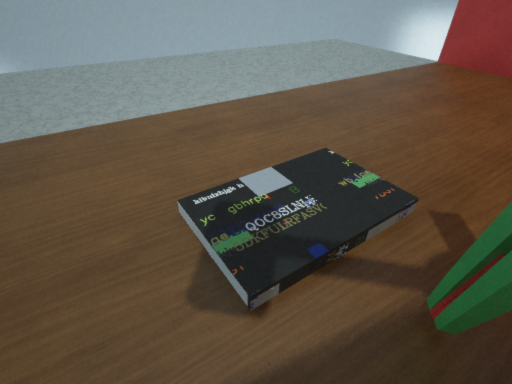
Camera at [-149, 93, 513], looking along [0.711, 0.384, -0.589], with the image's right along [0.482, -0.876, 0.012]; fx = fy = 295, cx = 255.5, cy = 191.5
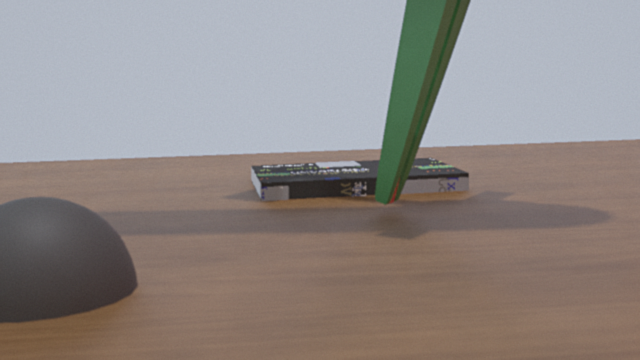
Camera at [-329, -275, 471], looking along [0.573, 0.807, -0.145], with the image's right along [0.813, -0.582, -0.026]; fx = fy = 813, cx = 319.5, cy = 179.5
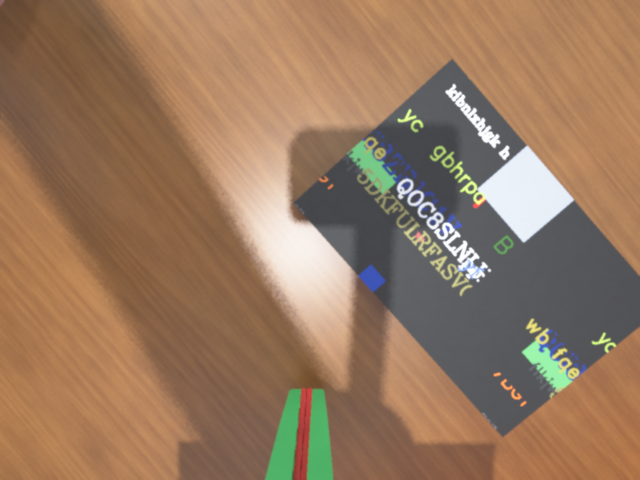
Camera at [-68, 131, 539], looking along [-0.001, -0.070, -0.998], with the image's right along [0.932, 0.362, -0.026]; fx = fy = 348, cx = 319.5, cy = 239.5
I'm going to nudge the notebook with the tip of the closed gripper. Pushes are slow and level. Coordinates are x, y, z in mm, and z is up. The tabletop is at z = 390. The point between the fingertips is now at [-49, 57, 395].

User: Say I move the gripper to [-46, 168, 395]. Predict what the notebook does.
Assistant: It slides, and turns clockwise by about 35° (seen from above).

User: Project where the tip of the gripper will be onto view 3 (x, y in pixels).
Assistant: [412, 150]

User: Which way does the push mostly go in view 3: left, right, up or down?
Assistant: up

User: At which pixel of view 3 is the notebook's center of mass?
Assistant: [472, 252]
